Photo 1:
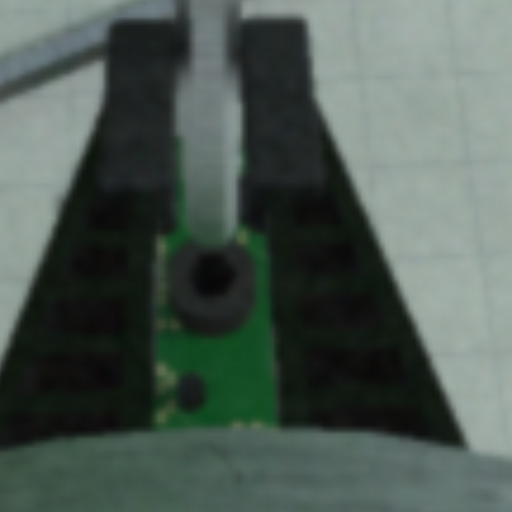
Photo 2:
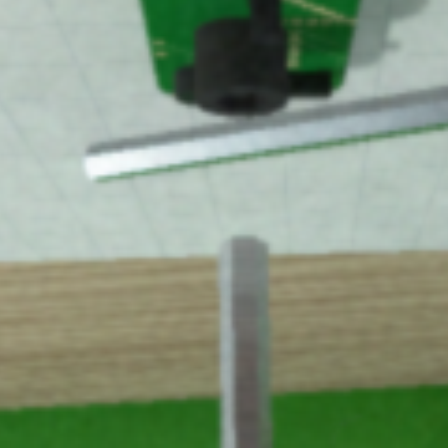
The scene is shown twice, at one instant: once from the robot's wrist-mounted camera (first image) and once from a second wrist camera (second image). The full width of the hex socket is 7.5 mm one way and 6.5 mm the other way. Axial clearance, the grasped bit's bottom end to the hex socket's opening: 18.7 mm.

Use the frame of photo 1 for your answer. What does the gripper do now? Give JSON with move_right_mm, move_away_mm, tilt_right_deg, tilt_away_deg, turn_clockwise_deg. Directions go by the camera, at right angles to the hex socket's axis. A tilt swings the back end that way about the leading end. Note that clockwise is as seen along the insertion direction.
{"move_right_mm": -0.1, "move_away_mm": -0.1, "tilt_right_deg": 0, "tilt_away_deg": 0, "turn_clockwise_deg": 0}
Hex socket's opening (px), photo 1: (211,275)
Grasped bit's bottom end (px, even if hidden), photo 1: (211,226)
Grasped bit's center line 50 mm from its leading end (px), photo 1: (208,55)
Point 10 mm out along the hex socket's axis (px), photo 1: (211,250)
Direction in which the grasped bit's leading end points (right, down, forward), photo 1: [0.00, 0.47, 0.88]
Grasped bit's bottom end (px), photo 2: (243,241)
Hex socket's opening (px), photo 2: (241,102)
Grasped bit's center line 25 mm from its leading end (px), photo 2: (246,426)
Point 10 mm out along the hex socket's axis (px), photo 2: (243,176)
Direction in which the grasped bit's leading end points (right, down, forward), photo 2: [-0.02, -1.00, -0.02]
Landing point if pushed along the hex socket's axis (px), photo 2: (240,102)
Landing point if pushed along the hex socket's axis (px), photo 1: (212,274)
